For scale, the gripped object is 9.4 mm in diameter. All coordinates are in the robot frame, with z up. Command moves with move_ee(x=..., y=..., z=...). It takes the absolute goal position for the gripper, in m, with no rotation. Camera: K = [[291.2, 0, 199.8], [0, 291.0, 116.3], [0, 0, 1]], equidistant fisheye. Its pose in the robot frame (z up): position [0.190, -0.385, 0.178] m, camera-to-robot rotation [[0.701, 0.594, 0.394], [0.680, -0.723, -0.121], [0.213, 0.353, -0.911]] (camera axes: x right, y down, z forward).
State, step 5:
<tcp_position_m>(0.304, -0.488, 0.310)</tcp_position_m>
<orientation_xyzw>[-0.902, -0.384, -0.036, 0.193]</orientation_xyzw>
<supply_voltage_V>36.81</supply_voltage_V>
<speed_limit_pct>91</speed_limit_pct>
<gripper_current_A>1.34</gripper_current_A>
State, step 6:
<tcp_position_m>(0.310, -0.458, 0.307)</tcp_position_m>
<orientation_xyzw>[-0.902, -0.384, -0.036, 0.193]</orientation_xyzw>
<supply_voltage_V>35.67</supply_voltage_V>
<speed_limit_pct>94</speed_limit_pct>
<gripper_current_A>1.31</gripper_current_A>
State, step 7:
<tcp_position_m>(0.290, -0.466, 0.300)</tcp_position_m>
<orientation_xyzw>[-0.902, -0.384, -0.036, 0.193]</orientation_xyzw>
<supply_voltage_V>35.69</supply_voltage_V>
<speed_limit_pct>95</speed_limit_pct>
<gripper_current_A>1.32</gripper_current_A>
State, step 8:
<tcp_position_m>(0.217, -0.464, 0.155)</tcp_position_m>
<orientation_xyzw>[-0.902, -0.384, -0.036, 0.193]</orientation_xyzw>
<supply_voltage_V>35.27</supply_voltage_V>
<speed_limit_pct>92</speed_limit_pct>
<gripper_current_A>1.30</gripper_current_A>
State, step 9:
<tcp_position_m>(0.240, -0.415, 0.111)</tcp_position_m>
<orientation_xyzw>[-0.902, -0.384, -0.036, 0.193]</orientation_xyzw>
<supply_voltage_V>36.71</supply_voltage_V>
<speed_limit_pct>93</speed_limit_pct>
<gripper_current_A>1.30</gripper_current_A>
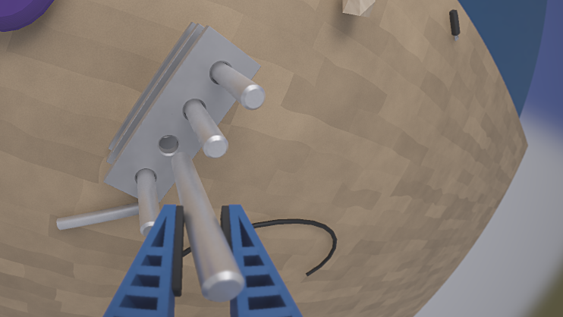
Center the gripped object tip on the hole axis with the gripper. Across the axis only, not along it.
move_ee(x=0.237, y=-0.418, z=0.111)
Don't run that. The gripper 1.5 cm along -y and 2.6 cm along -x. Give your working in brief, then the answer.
Now at (0.240, -0.415, 0.111)
Move by (-0.026, -0.015, 0.000)
x: 0.240 - 0.026 = 0.214
y: -0.415 - 0.015 = -0.430
z: 0.111 + 0.000 = 0.111
Answer: move_ee(x=0.214, y=-0.430, z=0.111)
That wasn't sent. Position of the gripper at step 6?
(0.310, -0.458, 0.307)
